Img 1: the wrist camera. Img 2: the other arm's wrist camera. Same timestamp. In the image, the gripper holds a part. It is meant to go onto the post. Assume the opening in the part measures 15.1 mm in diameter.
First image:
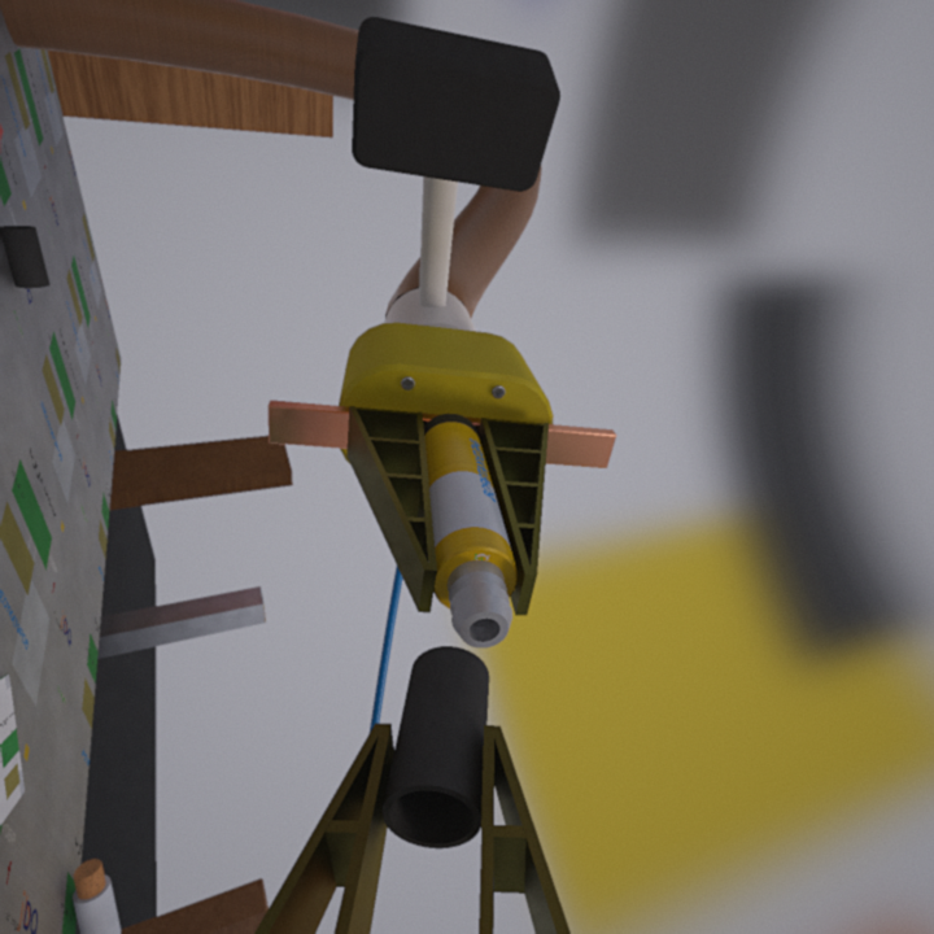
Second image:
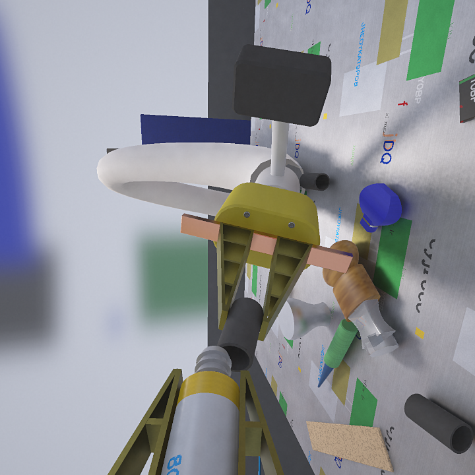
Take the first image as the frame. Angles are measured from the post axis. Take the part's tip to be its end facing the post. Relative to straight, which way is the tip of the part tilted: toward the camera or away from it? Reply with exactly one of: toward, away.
away
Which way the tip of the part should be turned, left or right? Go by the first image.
It should be turned to the left.
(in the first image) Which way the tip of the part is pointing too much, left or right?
It points too much to the right.
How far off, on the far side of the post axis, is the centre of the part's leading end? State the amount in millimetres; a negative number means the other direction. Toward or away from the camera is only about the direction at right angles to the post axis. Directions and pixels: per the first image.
5.8
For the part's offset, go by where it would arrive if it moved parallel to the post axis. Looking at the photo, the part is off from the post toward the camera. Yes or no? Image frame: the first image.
No
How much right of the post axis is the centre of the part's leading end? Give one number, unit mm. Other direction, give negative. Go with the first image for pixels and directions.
-9.2
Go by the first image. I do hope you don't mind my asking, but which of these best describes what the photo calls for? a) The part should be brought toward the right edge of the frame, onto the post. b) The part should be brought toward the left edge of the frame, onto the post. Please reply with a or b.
a
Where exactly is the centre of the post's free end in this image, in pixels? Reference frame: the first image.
(484, 630)
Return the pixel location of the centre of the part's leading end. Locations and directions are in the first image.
(450, 674)
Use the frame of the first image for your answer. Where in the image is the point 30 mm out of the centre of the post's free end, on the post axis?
(506, 745)
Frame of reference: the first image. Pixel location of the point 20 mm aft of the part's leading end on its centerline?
(440, 752)
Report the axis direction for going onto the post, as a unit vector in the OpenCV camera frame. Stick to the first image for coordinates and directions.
[-0.11, -0.49, 0.87]
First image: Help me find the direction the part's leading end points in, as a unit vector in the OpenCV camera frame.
[0.07, -0.45, 0.89]
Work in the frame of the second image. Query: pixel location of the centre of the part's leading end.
(233, 358)
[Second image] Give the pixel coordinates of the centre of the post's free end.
(214, 355)
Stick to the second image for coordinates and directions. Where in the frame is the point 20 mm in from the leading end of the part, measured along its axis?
(242, 327)
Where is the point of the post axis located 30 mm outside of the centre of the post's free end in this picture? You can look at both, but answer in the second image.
(220, 309)
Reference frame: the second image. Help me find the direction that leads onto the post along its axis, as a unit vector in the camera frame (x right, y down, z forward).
[-0.03, 0.43, -0.90]
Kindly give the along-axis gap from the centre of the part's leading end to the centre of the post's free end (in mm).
6.2
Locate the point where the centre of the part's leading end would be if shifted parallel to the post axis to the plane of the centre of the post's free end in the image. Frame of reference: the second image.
(232, 369)
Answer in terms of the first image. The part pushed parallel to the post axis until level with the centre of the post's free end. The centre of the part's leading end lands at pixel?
(448, 654)
